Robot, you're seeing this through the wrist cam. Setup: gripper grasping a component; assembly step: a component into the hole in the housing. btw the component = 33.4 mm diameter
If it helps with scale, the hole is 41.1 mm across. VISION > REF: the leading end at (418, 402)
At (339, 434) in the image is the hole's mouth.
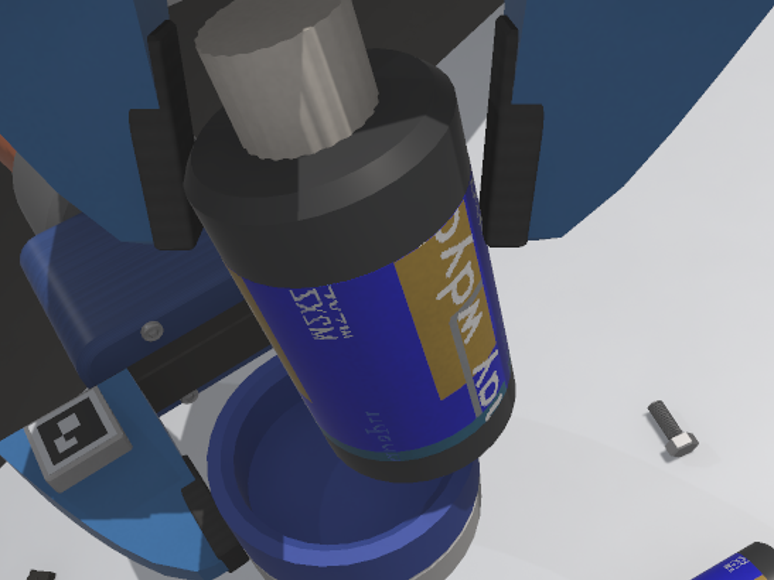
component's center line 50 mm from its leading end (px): (325, 159)
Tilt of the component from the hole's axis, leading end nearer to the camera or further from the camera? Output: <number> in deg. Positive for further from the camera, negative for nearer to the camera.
-2
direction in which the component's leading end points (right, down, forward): [0.29, 0.65, 0.70]
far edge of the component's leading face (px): (400, 343)
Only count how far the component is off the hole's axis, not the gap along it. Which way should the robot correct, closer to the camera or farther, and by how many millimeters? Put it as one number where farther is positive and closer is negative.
+4 mm
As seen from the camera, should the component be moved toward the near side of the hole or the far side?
far
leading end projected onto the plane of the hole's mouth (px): (423, 430)
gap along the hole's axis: 8 mm
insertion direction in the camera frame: [0.16, 0.66, 0.74]
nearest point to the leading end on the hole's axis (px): (330, 407)
